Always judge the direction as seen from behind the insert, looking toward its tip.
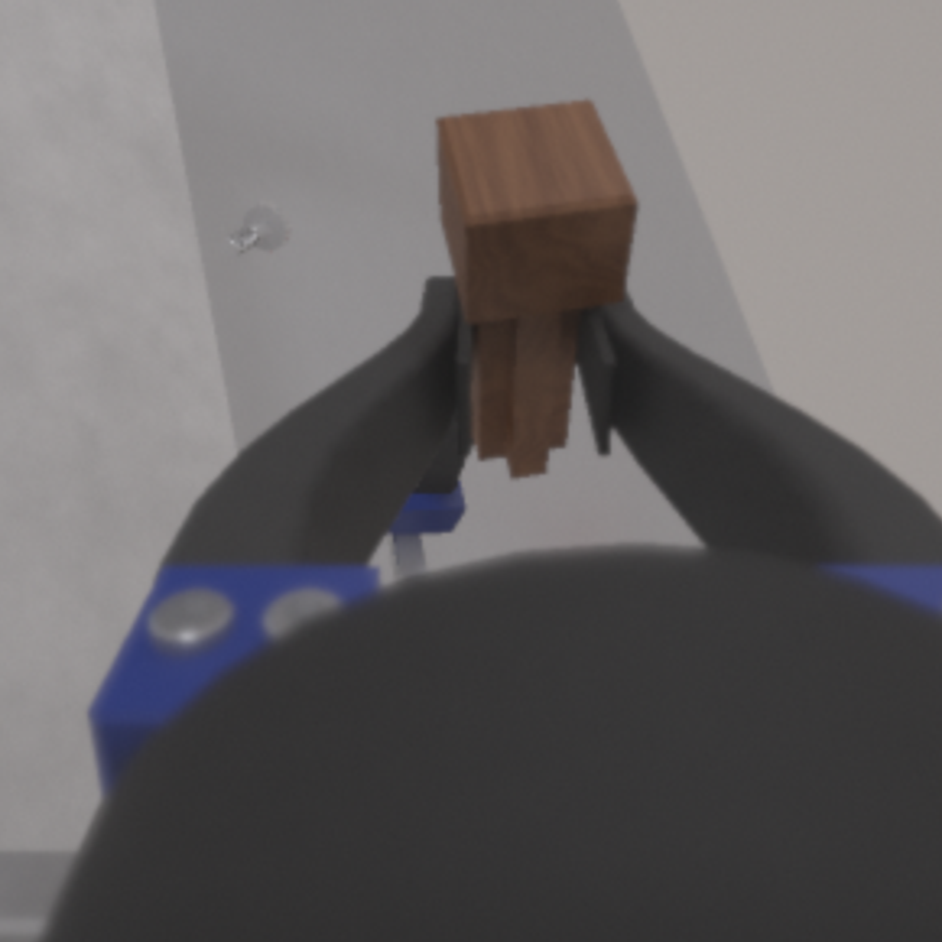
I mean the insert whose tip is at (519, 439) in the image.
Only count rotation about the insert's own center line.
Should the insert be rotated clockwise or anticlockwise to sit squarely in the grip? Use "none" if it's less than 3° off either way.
Clockwise

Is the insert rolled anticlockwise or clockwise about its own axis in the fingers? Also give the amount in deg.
Anticlockwise, 11°
